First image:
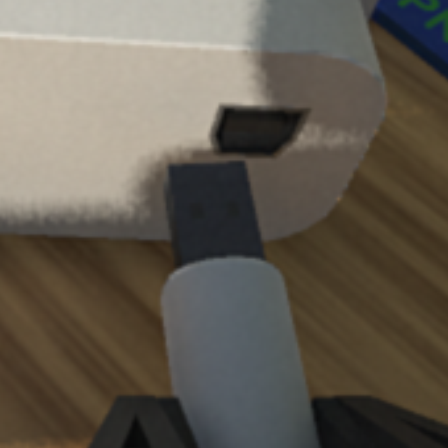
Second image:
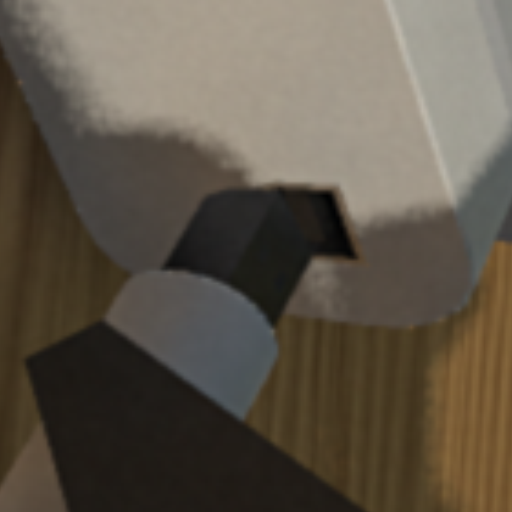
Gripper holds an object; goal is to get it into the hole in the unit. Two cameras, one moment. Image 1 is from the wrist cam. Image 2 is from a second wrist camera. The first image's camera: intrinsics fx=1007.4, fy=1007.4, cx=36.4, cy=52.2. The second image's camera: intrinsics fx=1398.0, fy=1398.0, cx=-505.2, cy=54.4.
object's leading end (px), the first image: [201, 179]
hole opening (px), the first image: [255, 132]
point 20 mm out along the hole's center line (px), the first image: [284, 296]
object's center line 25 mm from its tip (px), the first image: [243, 420]
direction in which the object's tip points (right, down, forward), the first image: [-0.05, -0.78, 0.62]
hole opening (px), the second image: [300, 221]
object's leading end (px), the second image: [257, 218]
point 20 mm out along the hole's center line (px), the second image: [220, 374]
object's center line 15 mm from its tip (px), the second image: [186, 341]
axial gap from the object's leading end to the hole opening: 7.0 mm
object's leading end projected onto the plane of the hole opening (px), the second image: [285, 167]
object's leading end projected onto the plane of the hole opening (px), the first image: [194, 126]

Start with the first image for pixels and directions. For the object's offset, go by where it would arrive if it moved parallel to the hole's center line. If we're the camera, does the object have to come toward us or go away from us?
away from us

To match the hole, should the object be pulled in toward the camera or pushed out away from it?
Pushed out

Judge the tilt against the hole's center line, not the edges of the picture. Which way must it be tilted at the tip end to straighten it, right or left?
right

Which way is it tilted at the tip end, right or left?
left

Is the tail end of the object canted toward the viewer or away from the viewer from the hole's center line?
away

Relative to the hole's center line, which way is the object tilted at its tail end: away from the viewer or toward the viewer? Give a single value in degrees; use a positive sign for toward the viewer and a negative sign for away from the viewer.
-4

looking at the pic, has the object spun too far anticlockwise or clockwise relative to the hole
anticlockwise

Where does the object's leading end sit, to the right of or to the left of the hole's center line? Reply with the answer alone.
left

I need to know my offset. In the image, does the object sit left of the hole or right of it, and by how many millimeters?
Left of it, 6.4 mm

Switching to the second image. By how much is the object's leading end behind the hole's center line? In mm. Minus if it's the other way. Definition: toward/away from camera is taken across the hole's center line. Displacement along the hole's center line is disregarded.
-6.0
